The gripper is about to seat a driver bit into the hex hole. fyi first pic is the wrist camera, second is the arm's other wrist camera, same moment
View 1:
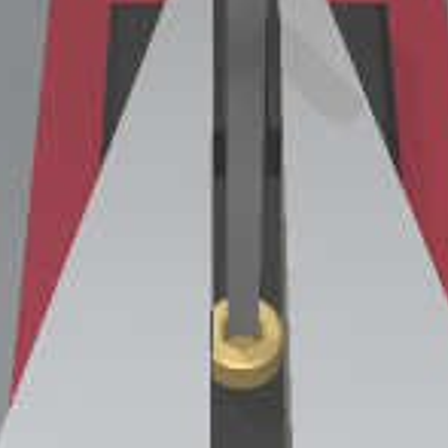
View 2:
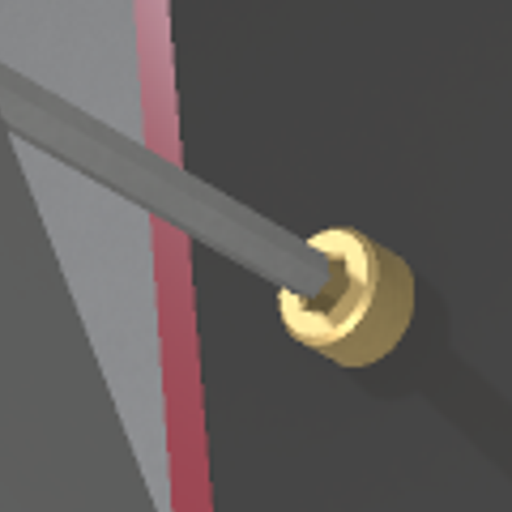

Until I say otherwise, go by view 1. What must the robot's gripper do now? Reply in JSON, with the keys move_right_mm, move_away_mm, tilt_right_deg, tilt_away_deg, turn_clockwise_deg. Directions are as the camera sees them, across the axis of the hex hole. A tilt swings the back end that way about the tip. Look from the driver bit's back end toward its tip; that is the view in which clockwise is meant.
{"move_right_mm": 0.0, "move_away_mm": 0.0, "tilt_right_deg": 0, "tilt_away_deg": 0, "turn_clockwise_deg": 0}
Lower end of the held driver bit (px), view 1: [242, 323]
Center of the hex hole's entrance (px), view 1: [242, 329]
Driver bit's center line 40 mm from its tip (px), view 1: [246, 36]
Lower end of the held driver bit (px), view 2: [312, 275]
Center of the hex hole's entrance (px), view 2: [323, 282]
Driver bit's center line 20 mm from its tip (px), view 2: [77, 139]
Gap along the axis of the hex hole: 1.0 mm
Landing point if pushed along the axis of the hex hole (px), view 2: [323, 282]
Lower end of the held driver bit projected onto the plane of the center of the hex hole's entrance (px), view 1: [242, 329]
